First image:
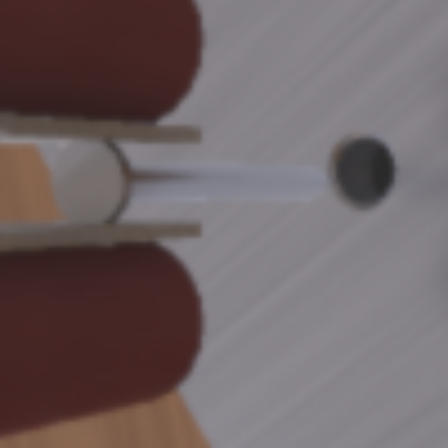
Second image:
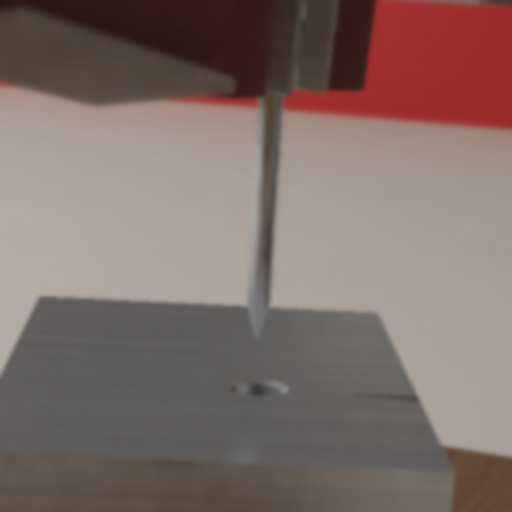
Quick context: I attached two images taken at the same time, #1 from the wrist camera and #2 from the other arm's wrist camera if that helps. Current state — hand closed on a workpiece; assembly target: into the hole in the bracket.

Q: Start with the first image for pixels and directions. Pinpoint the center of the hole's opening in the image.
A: (362, 170)

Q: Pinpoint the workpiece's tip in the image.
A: (332, 182)

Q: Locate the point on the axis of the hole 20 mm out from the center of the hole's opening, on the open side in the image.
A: (226, 168)

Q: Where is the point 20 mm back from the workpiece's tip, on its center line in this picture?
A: (185, 182)

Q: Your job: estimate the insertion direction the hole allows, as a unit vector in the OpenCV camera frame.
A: [0.55, -0.05, 0.84]

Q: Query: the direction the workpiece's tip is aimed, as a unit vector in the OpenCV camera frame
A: [0.54, -0.05, 0.84]

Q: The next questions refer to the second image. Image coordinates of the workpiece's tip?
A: (256, 336)

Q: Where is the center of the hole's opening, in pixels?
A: (256, 386)

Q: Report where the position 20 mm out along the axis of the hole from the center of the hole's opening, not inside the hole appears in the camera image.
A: (268, 188)

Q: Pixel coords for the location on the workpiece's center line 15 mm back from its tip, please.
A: (265, 185)

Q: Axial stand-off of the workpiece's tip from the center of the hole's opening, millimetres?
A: 5 mm

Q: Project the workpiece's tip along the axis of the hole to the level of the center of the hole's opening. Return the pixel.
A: (253, 389)

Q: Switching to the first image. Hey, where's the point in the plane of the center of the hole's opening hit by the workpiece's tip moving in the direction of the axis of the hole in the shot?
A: (365, 182)

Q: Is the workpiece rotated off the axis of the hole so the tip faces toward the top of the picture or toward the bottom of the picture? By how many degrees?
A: 0°

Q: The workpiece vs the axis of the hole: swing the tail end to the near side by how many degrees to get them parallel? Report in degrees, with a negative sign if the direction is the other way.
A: 0
